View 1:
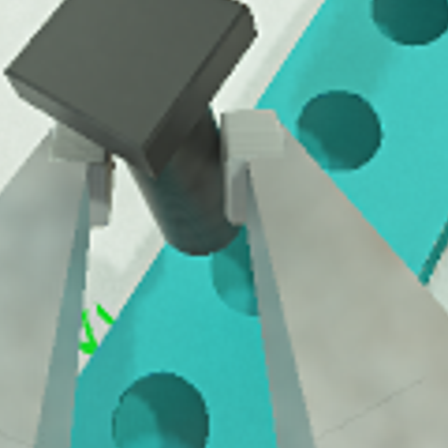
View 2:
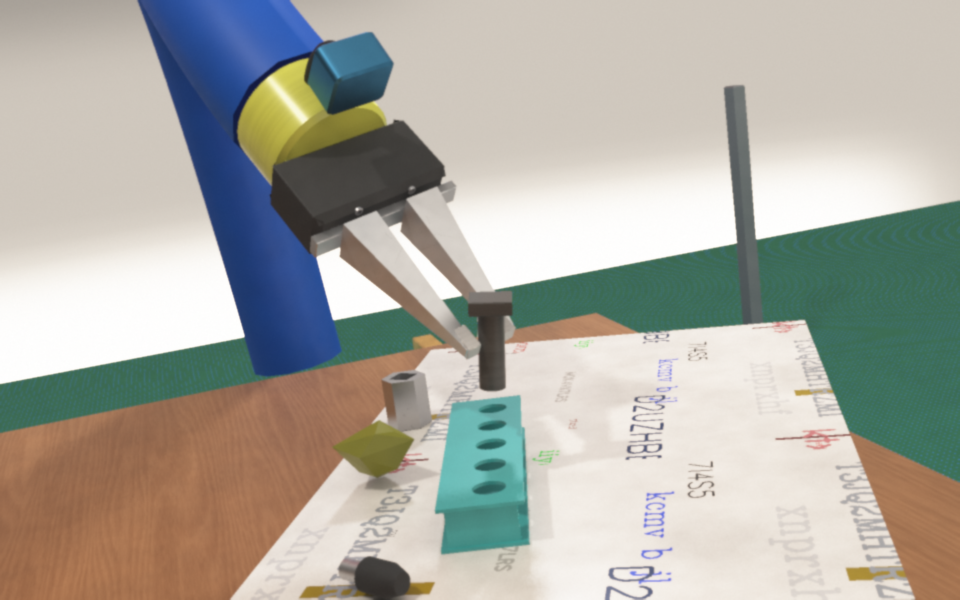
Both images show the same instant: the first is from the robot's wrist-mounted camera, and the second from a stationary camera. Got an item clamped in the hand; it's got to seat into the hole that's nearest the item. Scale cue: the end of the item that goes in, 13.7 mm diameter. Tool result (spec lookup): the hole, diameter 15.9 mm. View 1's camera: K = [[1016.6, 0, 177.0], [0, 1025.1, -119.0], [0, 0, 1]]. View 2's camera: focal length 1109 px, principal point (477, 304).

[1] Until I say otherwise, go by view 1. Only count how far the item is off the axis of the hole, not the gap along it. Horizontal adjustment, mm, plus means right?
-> 5.3 mm

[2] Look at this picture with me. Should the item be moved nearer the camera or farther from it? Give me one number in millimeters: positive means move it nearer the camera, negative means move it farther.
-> +1.7 mm

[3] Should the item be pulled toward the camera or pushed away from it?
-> pulled

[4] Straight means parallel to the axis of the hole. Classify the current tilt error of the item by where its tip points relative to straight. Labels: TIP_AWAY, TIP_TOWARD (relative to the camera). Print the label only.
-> TIP_TOWARD

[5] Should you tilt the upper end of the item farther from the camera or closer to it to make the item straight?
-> closer

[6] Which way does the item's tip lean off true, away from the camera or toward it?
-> Toward
